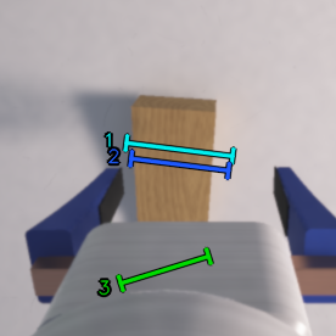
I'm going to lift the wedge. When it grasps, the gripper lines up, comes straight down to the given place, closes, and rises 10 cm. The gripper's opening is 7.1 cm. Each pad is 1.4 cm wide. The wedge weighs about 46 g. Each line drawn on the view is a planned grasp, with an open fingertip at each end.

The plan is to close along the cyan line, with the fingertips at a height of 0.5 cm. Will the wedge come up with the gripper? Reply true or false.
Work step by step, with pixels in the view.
Open fingertips: [126, 142] and [232, 156]
Way in: clear.
The fingers overlap it by 1.4 cm from their tips.
Width at the pads: 4.9 cm
Once gripped, the pads press on it head-on.
Weight: about 46 g
Center of mass: [174, 162], 0.9 cm horizontally from the middle of where it's gripped
The pads can hold that.
Answer: true
